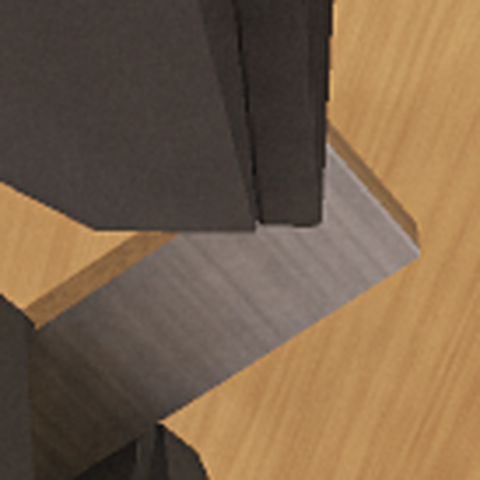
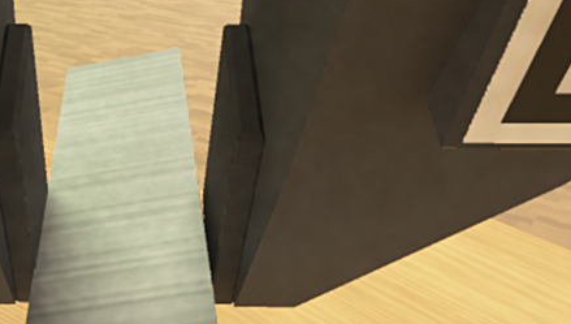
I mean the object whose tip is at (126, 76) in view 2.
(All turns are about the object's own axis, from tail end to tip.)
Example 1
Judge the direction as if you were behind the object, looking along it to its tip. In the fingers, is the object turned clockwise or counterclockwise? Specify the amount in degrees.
counterclockwise, 11°
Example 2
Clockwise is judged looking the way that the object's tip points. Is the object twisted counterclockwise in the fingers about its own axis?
yes
